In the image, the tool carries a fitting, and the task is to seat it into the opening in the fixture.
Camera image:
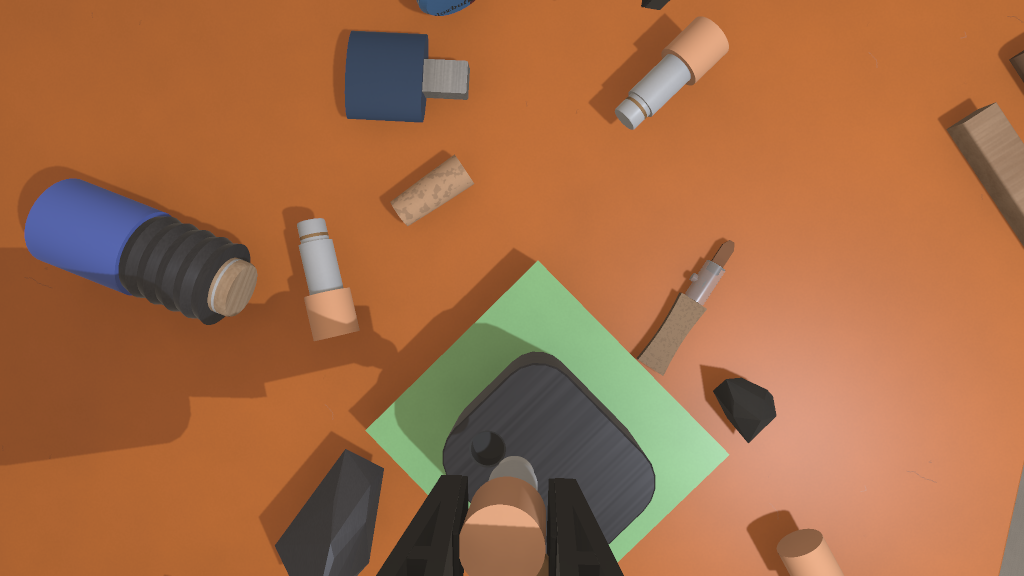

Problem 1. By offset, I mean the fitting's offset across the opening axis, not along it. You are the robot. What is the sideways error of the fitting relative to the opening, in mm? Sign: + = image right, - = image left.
+9.0 mm

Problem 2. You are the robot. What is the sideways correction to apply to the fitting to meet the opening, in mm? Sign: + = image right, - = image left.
-9.0 mm

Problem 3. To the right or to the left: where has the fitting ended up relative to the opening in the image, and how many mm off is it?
To the right, 9.0 mm

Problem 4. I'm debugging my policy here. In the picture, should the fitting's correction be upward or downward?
Downward

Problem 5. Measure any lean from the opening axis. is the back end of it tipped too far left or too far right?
left
